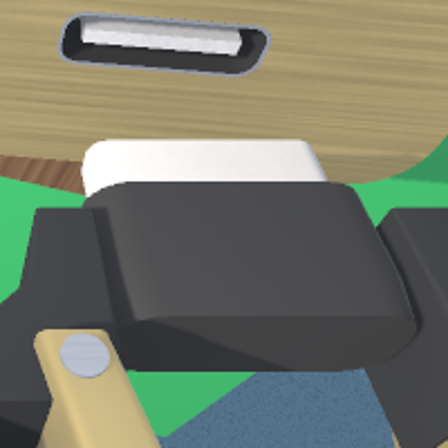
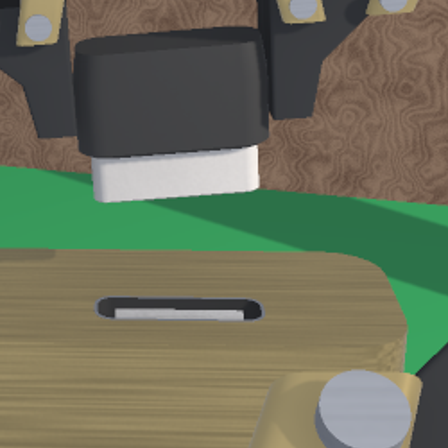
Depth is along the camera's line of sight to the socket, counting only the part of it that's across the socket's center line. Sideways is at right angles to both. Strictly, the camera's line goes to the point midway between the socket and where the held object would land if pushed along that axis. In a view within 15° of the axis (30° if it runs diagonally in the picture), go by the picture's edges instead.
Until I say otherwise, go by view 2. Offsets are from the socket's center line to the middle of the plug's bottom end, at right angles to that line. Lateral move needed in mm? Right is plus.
1.3 mm

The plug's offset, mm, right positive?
-1.3 mm

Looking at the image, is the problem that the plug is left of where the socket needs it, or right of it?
It's left of it.

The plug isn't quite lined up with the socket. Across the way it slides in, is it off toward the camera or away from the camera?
away

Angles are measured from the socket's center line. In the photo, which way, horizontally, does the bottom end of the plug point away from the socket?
Right

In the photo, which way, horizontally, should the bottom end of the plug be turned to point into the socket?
Left

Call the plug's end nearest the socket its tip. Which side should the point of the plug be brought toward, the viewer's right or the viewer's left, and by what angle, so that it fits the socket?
The viewer's left, 4.6°

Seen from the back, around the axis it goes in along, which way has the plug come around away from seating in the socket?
Counterclockwise

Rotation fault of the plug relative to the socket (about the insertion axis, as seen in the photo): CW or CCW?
CCW
